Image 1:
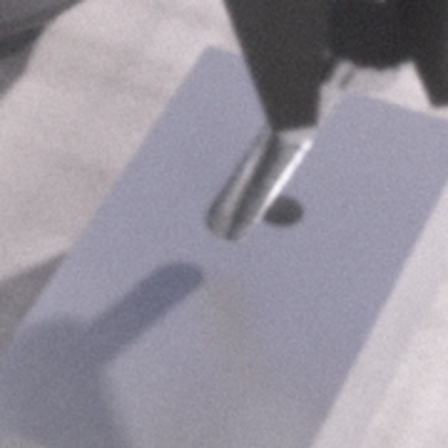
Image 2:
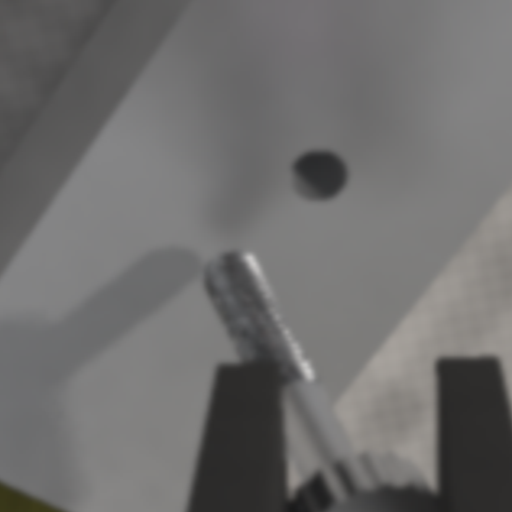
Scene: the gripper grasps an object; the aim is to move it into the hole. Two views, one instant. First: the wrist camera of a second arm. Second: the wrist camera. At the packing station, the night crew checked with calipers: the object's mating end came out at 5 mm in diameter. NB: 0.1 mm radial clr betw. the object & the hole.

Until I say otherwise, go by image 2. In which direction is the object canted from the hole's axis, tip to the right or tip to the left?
Left
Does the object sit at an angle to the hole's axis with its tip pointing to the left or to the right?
Left
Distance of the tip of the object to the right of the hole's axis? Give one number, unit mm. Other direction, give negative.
-8.5
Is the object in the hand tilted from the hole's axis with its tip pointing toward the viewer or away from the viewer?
Toward
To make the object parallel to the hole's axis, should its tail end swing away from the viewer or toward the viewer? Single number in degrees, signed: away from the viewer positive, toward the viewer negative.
-8
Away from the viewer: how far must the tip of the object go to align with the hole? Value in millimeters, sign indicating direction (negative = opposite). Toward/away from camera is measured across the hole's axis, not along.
-6.0
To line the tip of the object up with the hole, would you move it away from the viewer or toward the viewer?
Toward
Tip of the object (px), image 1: x=224, y=226
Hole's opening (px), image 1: x=280, y=210
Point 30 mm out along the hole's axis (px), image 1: x=309, y=8
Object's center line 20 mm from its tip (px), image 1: x=301, y=111
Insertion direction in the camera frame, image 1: [0.06, 0.74, 0.67]
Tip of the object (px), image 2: x=228, y=271
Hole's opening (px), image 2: x=318, y=175
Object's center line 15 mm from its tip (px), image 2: x=285, y=383
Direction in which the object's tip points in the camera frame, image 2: [-0.37, -0.54, 0.75]
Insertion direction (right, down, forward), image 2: [-0.09, -0.46, 0.88]
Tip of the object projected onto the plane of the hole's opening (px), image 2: x=227, y=242
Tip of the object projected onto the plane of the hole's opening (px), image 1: x=220, y=257
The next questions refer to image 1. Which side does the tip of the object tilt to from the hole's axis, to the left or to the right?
Left
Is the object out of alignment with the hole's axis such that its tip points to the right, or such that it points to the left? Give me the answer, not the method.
Left
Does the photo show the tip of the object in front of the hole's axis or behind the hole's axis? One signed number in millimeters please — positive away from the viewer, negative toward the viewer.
-8.6
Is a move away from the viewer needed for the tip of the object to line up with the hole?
Yes
